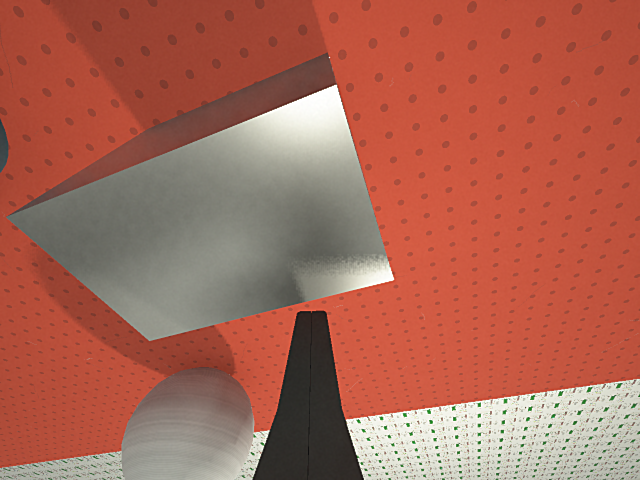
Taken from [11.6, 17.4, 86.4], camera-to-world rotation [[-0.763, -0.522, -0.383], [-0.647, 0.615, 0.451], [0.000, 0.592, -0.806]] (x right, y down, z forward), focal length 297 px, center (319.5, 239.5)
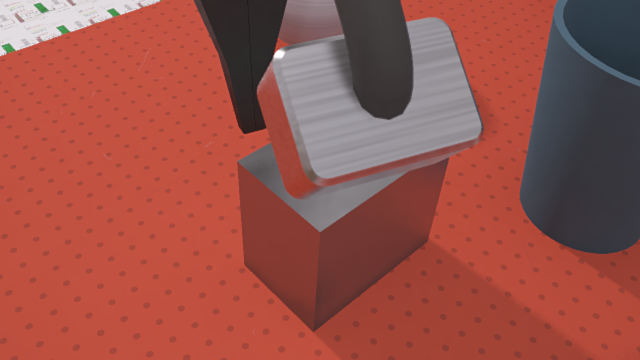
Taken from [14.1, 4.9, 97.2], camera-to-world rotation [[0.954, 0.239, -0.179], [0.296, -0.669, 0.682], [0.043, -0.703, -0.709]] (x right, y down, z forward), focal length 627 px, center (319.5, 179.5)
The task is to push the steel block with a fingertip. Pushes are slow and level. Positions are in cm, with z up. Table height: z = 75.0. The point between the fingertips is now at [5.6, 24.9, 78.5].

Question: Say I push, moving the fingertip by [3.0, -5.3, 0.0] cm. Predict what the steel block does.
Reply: It slides, and turns counterclockwise by about 25° (seen from above).

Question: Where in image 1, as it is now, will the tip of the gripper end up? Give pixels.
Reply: [347, 178]

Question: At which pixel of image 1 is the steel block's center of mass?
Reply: [244, 187]
